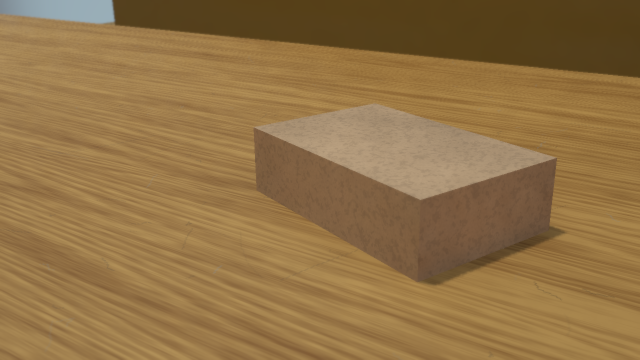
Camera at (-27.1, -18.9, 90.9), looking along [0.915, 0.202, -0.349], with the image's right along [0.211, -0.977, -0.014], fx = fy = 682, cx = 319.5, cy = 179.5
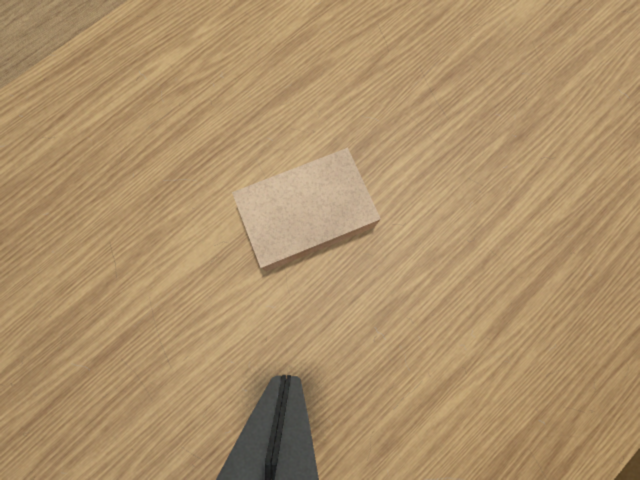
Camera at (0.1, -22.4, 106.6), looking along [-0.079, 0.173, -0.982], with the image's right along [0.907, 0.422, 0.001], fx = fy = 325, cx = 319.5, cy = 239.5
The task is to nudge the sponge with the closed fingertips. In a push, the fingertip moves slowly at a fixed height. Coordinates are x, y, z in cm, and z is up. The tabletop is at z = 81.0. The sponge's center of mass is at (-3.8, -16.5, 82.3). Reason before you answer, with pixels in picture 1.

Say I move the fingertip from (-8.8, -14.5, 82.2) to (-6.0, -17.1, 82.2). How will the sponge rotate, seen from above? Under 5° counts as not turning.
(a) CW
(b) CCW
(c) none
Center of mass: (392, 175)
Path: (308, 230) to (404, 200)
Looking along the push, its line passes 2.0 cm right of the center of mass.
Pushing on the right turns it counterclockwise.
Answer: b
